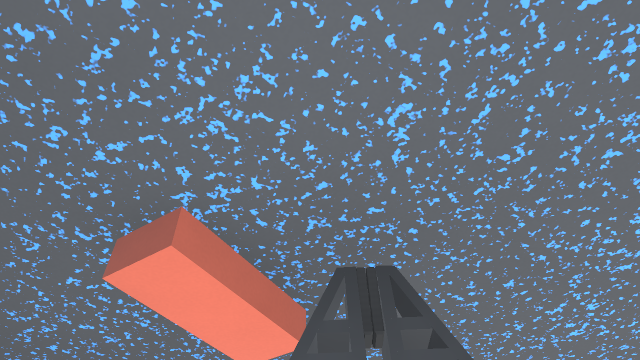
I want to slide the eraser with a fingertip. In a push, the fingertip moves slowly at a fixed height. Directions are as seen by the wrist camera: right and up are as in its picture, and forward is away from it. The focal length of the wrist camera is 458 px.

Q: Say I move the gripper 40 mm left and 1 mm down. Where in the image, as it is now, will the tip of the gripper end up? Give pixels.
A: (196, 280)

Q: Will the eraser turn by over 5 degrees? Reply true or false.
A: true

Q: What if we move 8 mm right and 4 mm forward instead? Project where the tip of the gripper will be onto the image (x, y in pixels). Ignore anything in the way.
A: (394, 270)
